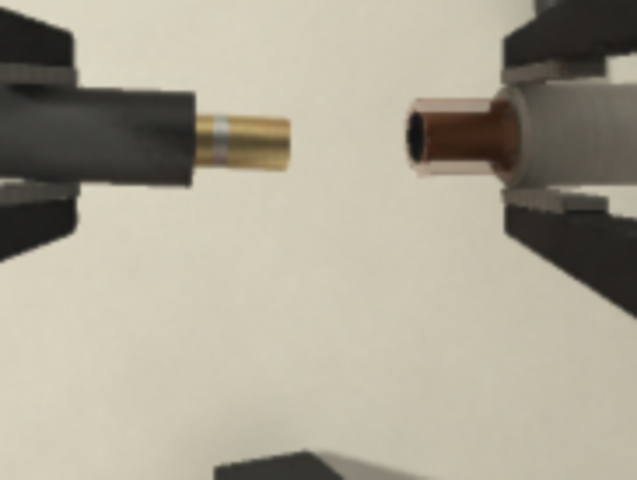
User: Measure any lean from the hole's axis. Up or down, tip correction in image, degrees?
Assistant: Up 3°

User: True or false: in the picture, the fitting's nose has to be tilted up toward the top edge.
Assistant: True

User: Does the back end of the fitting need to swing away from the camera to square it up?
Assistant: No

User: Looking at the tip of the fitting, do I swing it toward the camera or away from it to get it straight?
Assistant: Away

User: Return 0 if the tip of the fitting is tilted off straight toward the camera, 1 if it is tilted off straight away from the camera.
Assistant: 0

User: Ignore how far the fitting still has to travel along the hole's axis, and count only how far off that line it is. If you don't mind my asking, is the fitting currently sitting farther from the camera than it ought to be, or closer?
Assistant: closer

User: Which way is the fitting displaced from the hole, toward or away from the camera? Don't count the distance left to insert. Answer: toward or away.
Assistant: toward
